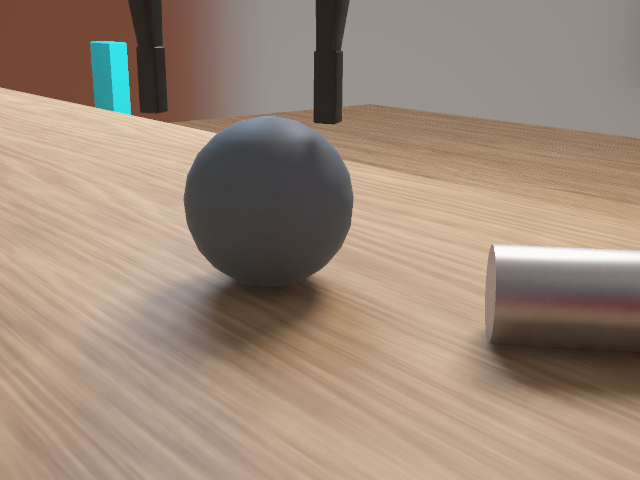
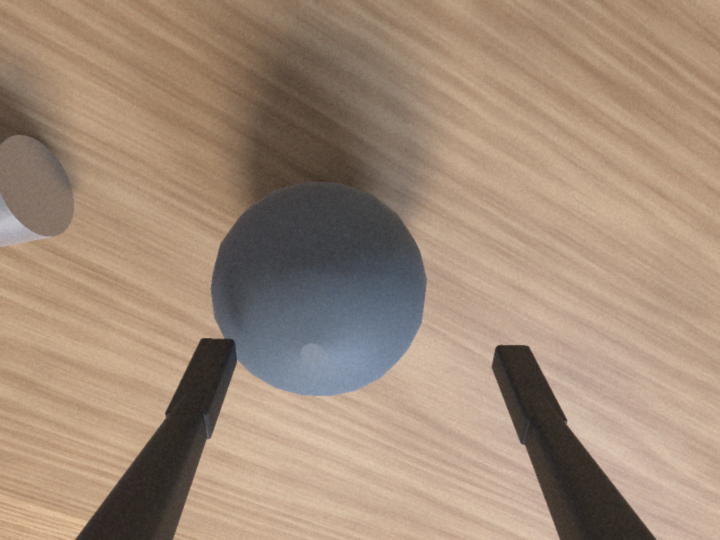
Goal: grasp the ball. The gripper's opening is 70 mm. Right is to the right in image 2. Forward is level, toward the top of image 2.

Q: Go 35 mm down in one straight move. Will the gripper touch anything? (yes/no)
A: yes
